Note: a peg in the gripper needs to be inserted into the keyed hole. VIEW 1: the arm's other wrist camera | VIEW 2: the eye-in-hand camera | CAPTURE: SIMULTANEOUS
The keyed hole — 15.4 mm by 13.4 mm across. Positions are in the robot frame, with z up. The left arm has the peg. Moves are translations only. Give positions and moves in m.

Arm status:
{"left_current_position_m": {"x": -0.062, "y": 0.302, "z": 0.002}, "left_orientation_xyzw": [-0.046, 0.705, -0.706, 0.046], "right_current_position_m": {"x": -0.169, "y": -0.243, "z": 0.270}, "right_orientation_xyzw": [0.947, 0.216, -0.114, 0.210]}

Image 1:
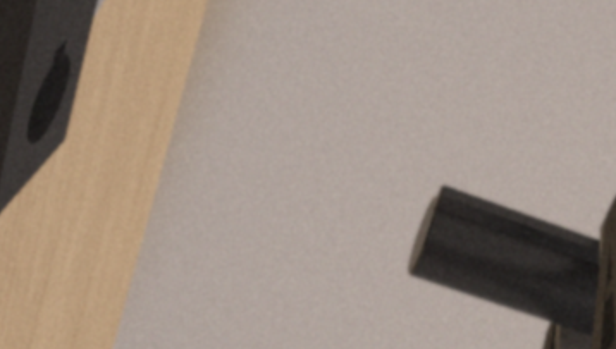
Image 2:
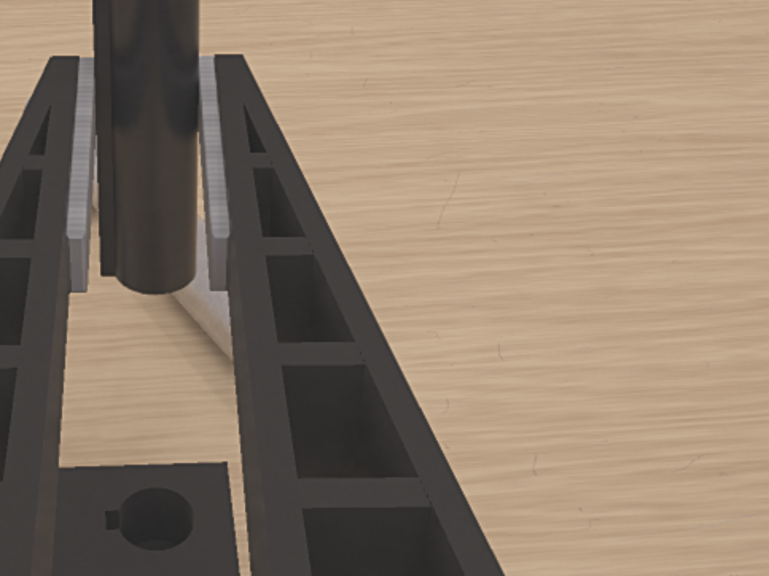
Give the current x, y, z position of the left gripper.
{"x": -0.062, "y": 0.302, "z": 0.002}
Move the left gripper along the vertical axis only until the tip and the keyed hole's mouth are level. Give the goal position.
{"x": -0.062, "y": 0.302, "z": -0.052}
